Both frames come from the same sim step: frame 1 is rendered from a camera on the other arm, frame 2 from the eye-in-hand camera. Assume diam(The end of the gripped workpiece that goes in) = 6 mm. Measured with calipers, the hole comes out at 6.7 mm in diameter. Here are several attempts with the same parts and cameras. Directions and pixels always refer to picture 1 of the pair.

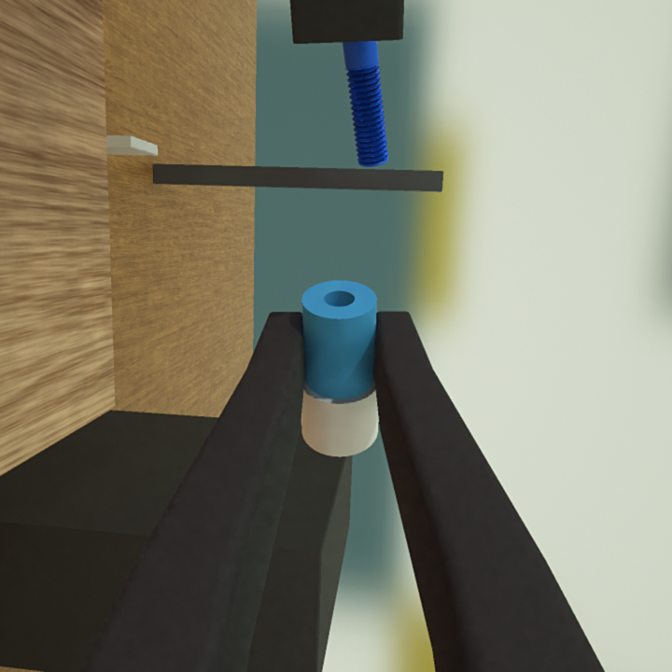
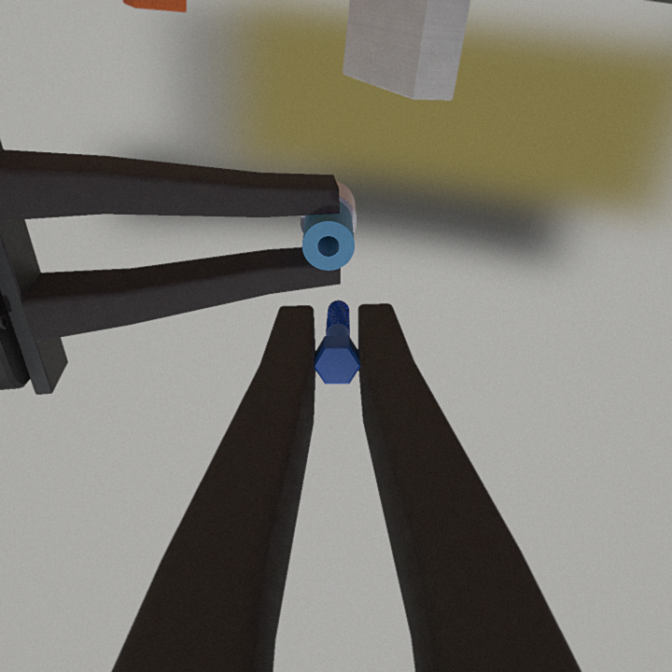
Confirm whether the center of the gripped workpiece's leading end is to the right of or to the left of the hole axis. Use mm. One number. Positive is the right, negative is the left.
+7

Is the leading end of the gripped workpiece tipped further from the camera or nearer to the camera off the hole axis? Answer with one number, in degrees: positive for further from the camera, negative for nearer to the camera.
+2

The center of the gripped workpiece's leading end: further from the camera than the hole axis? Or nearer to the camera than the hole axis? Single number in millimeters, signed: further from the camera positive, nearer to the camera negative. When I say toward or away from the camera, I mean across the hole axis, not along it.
+3

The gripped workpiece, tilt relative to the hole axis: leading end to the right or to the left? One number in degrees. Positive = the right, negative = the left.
+8

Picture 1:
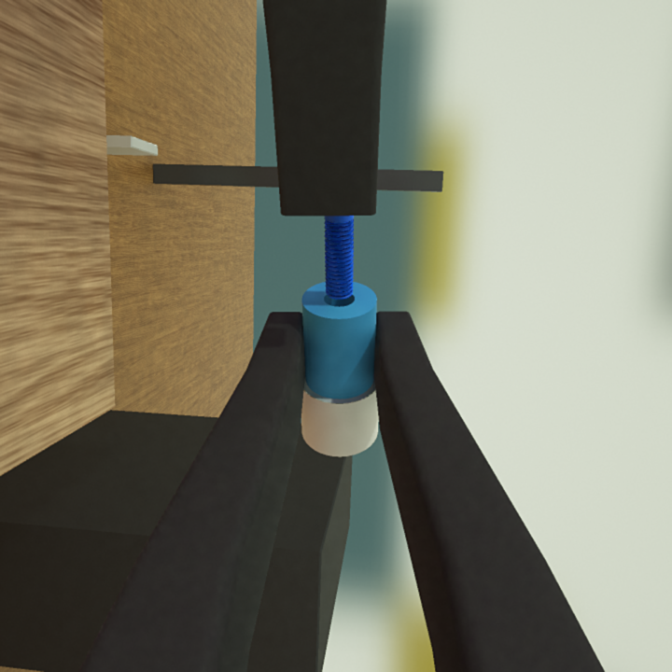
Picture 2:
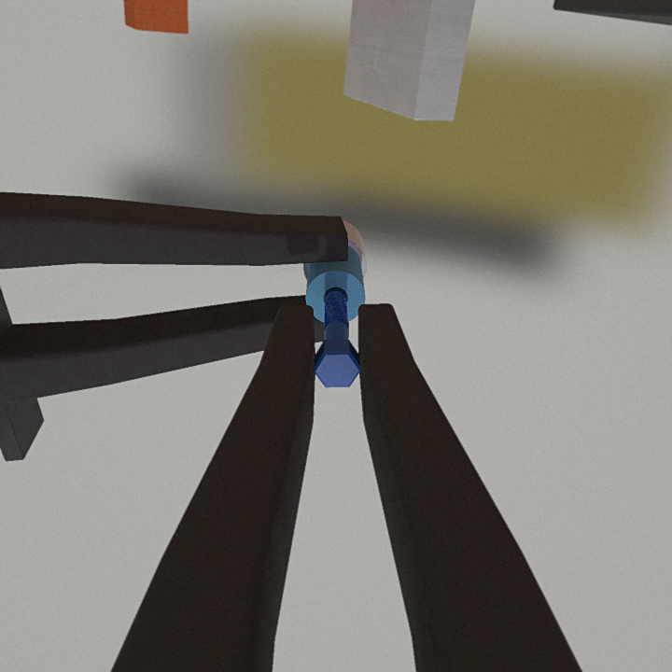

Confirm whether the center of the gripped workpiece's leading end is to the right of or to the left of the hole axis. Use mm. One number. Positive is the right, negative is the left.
0

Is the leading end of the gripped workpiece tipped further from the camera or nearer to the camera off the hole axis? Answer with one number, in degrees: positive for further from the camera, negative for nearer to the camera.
0

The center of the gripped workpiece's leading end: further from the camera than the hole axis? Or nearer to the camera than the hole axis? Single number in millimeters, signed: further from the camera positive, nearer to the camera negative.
0

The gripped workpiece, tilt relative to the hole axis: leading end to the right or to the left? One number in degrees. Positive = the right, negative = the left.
0

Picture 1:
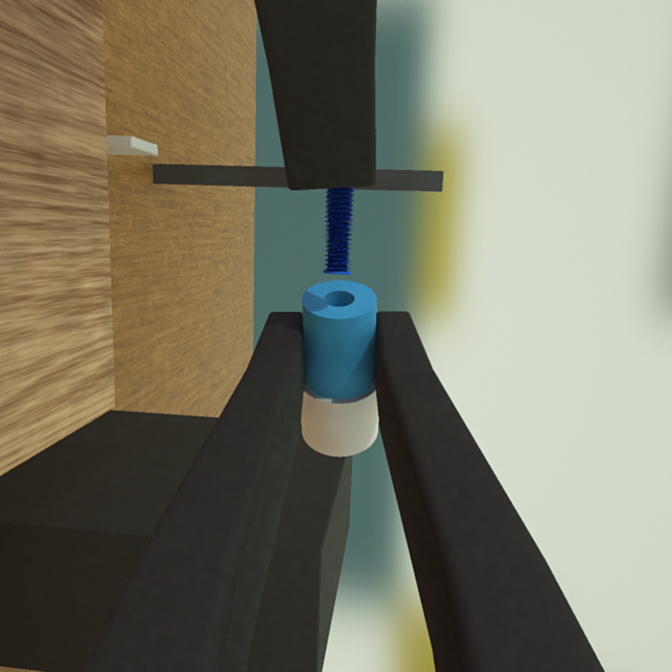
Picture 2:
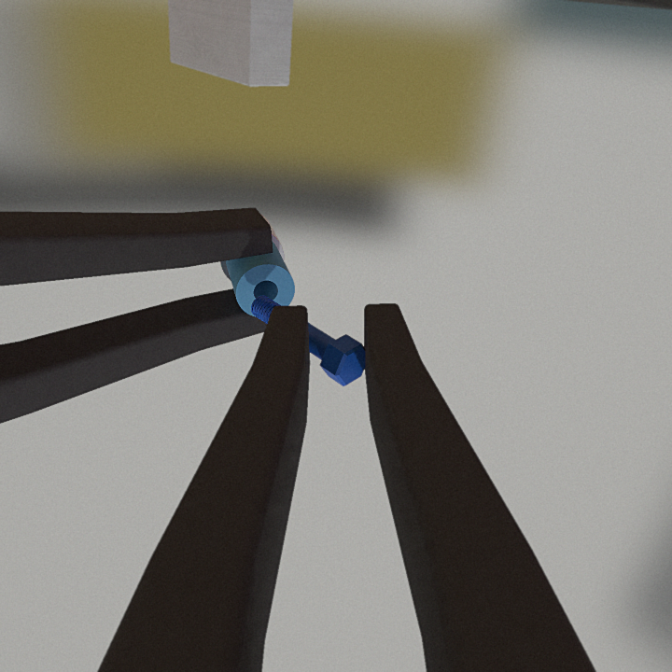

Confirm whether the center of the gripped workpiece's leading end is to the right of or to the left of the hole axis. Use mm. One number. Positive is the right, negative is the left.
0

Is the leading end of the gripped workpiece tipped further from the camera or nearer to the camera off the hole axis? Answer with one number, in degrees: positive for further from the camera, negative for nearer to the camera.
-27

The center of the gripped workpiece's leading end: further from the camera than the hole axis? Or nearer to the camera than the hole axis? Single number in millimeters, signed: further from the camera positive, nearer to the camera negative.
-3

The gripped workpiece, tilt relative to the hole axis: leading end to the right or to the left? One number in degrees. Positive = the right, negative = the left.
-2

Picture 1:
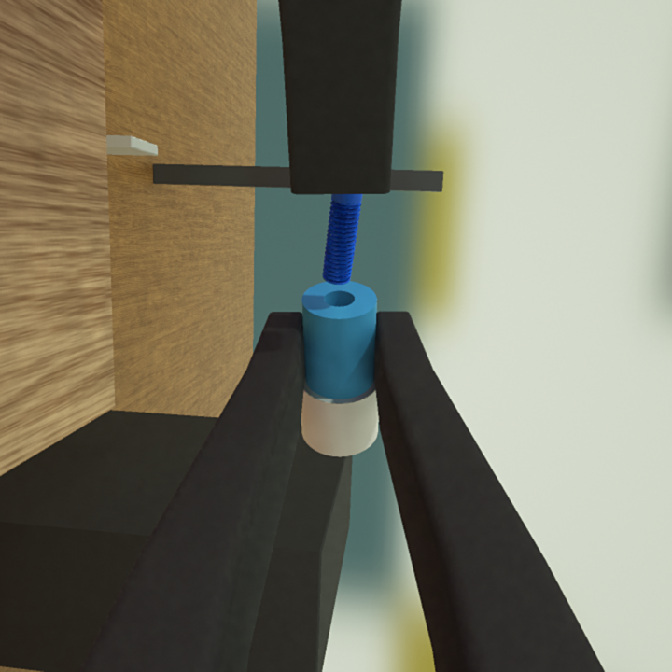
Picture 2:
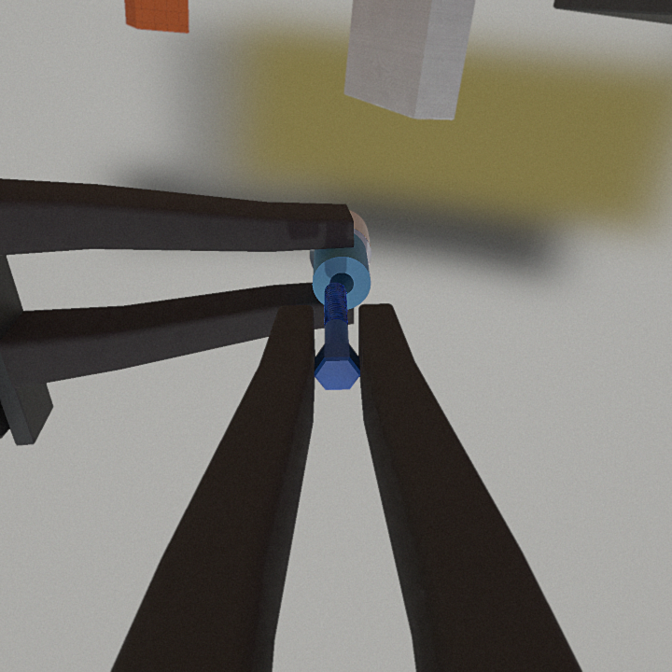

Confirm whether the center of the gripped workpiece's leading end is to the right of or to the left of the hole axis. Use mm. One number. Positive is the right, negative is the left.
-1

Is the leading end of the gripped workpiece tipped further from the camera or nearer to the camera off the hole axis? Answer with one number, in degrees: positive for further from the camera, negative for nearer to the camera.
0

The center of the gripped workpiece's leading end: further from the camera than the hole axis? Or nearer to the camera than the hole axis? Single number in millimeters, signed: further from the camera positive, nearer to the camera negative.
-2

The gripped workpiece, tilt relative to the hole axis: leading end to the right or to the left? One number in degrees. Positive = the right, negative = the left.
-7
